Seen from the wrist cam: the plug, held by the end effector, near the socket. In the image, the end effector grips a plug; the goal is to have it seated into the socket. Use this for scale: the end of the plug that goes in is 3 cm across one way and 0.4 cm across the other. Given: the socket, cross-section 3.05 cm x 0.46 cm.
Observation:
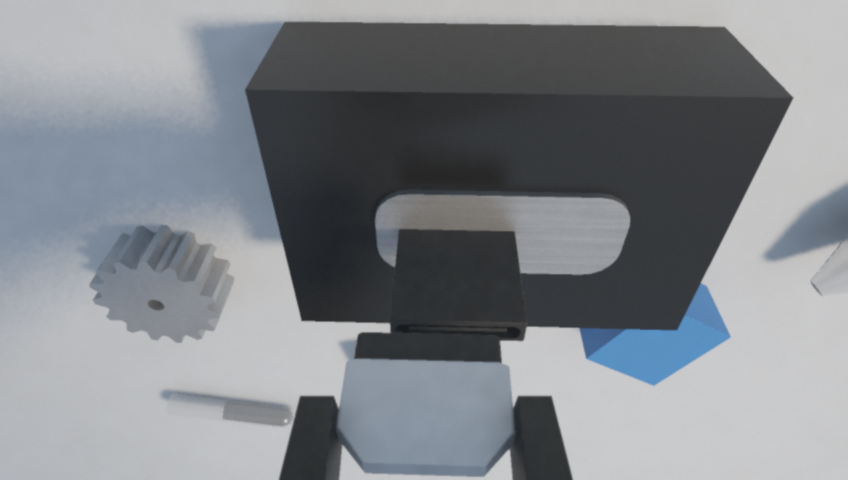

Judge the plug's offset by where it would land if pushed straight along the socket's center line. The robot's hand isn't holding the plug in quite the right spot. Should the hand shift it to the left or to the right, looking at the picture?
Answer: It should shift it to the right.
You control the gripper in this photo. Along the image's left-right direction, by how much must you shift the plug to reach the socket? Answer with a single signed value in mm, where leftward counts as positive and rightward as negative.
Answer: -6.6 mm
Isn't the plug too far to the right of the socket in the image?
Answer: No
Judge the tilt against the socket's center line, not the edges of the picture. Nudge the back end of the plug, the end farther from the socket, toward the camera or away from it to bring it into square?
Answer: Toward the camera
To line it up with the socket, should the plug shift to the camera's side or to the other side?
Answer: the other side
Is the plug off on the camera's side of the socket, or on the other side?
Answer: the camera's side
